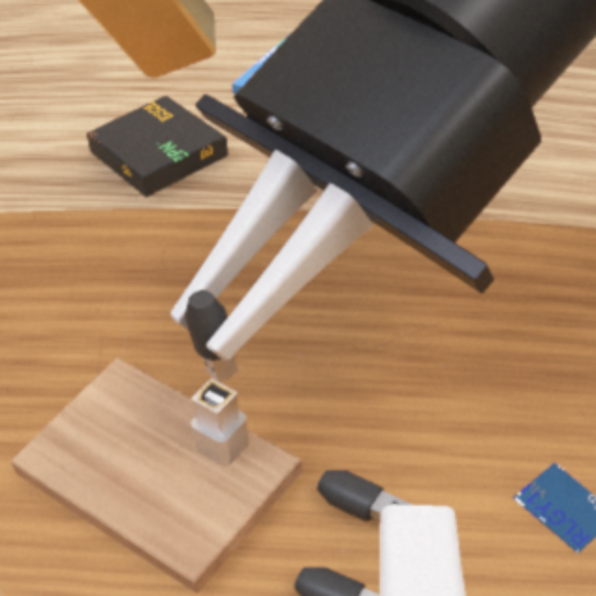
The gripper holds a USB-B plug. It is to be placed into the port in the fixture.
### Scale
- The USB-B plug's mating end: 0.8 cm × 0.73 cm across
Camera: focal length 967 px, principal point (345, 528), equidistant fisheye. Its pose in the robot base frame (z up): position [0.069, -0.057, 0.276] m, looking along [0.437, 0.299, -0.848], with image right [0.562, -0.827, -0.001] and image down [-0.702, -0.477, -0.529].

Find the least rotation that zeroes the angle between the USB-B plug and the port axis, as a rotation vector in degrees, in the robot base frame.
[5, 3, 0]
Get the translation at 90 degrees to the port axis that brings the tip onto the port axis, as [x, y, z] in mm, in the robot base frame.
[-2.0, 3.3, 0.0]
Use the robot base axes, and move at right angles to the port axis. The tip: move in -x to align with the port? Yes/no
Yes
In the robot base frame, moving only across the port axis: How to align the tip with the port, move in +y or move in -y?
+y
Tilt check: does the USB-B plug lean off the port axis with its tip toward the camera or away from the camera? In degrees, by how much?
Toward, 2°
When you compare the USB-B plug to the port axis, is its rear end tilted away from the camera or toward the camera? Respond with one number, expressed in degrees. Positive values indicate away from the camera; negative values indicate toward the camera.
+2
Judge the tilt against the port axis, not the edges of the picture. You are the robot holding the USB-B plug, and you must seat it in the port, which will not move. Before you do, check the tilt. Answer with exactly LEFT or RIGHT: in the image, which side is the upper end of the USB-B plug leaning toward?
LEFT
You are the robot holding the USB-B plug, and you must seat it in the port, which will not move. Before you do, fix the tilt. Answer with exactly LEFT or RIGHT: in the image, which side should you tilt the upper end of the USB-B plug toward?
RIGHT
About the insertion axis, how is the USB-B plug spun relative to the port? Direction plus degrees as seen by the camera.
CW 12°
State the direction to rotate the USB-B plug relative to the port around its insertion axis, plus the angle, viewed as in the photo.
counterclockwise, 12°
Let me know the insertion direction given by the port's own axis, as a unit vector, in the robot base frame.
[0.00, 0.00, -1.00]
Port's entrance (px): (214, 395)
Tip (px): (222, 372)
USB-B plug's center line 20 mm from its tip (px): (209, 328)
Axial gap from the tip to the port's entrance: 11.8 mm
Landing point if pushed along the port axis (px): (225, 395)
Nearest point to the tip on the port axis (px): (210, 371)
